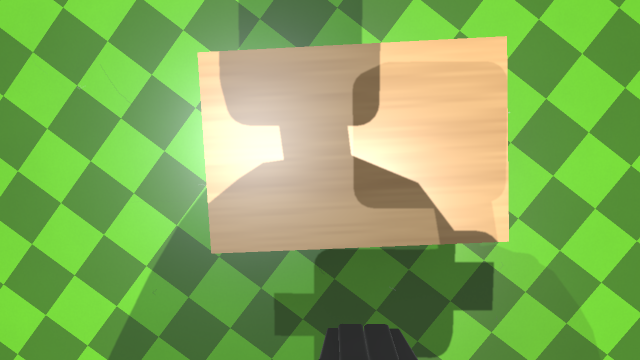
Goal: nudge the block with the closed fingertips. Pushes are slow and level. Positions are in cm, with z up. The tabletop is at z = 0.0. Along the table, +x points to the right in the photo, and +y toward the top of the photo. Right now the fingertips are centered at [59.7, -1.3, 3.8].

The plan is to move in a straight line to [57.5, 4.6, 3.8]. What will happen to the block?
It slides, and turns clockwise by about 20° (seen from above).
